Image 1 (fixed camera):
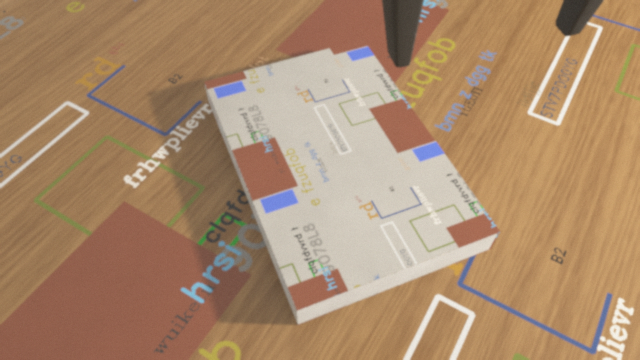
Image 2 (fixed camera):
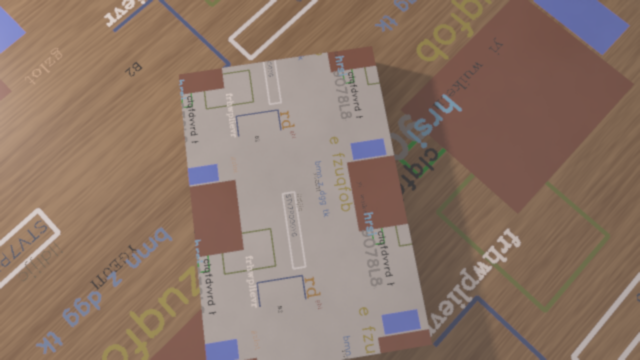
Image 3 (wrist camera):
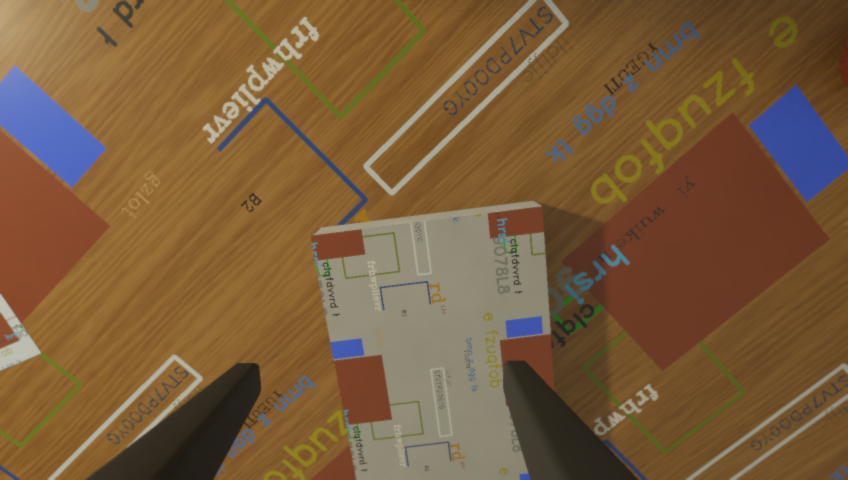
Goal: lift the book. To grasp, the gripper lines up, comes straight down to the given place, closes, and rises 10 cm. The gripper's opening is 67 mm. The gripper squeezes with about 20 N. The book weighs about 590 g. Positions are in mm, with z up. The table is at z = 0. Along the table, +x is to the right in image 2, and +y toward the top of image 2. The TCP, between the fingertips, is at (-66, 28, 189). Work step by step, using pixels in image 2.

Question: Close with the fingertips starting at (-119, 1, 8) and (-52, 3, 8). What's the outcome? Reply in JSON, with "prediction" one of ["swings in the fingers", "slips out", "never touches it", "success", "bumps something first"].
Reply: Open fingertips: (188, 116) and (276, 113)
Their height above the table: 8 mm
Way in: a finger hits the book at (275, 111).
Answer: {"prediction": "bumps something first"}
